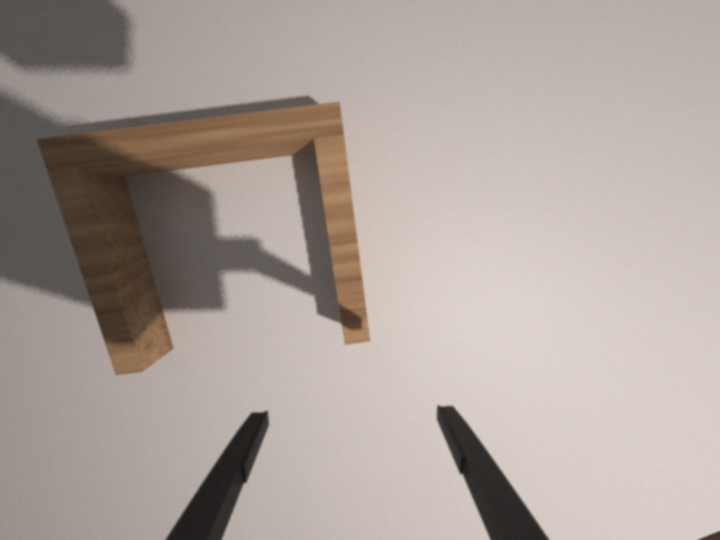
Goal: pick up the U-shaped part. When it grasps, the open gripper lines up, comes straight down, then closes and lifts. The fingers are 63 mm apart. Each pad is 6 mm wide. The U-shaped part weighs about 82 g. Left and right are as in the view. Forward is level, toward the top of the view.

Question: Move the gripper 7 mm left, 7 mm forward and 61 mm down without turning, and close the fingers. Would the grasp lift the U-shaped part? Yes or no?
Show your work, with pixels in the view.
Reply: Open fingertips: (286, 331) and (392, 328)
Their height above the table: 14 mm
Way in: clear.
The fingers overlap it by 13 mm from their tips.
Width at the pads: 13 mm
Once gripped, the pads press on it head-on.
Weight: about 82 g
Center of mass: (223, 216), 98 mm horizontally from the middle of where it's gripped
The pads can hold that.
Answer: Yes

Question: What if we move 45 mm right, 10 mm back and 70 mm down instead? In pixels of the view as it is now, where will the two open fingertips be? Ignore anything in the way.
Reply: (373, 349) and (470, 346)

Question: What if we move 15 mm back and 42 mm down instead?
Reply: (293, 384) and (410, 381)

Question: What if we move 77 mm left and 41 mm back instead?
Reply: (75, 513) and (238, 506)

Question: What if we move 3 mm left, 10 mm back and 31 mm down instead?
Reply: (283, 388) and (410, 384)
